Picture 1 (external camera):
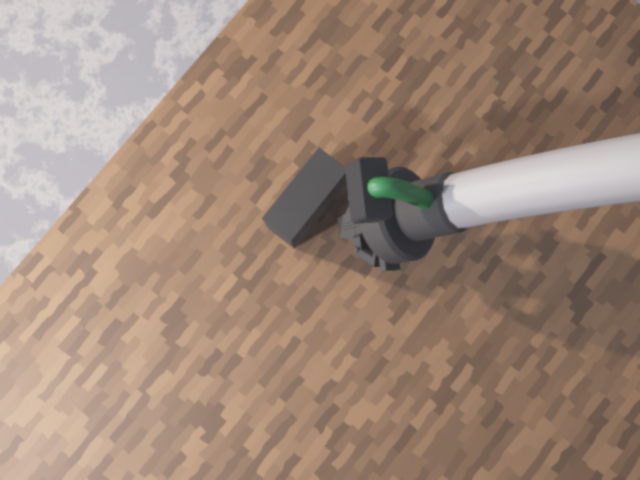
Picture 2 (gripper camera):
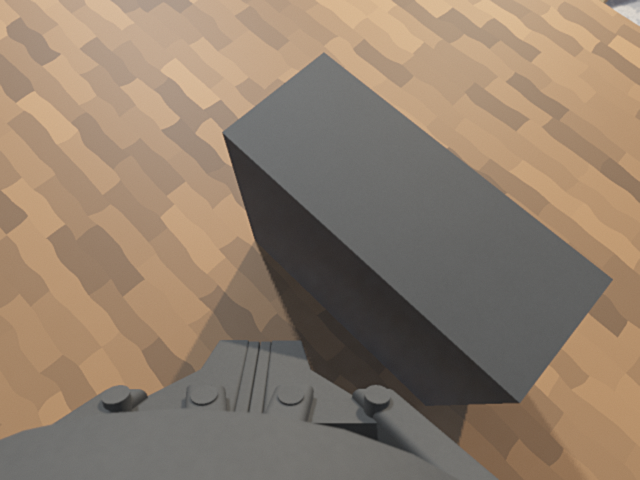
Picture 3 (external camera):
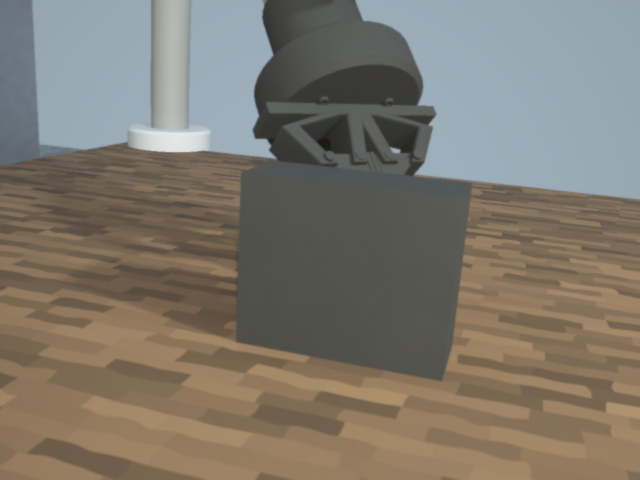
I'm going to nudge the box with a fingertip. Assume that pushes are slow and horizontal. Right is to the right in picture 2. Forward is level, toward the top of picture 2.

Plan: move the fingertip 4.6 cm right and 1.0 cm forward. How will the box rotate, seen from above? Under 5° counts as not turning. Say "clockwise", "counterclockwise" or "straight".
counterclockwise

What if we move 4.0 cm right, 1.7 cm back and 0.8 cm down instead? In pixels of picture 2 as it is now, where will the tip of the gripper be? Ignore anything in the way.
[435, 447]

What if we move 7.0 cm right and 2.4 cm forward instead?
[548, 268]

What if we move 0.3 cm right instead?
[273, 369]

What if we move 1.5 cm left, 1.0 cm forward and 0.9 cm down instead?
[207, 330]

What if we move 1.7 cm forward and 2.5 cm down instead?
[272, 315]

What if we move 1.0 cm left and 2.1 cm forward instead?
[224, 278]
